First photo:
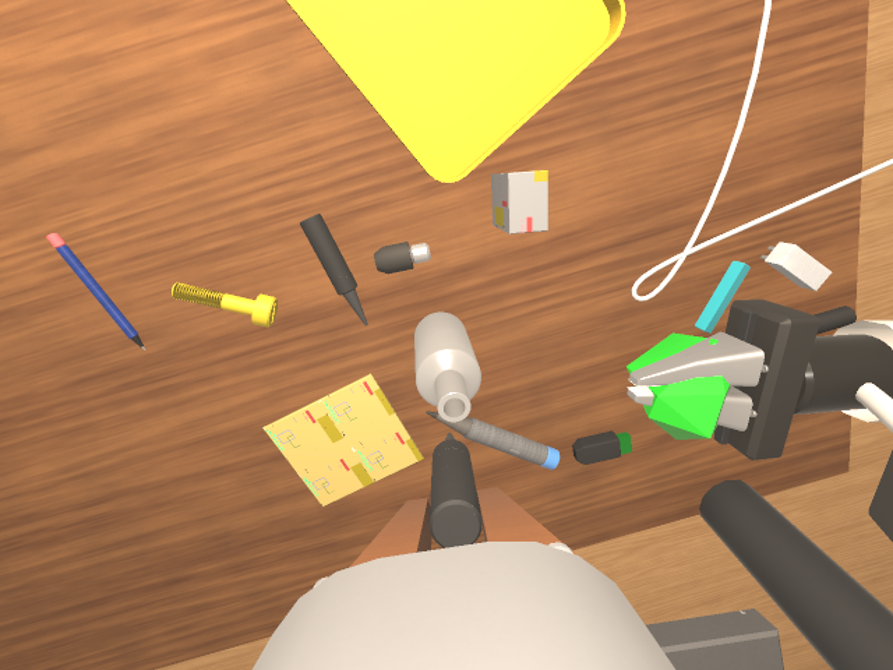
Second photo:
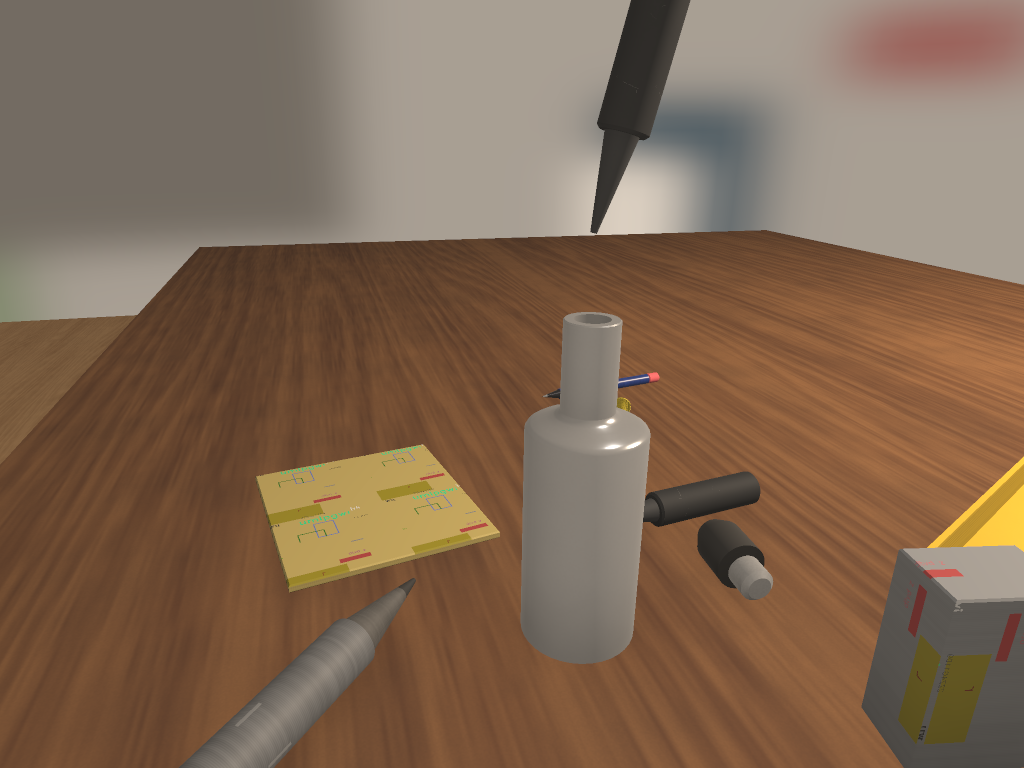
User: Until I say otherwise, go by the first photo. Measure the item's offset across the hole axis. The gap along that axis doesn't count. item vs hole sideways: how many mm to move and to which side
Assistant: 4.8 mm, right
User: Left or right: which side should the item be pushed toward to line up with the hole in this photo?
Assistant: right
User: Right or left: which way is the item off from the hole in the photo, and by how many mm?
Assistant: Left, 4.8 mm
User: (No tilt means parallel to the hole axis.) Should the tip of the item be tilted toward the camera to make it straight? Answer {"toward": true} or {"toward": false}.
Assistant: {"toward": true}
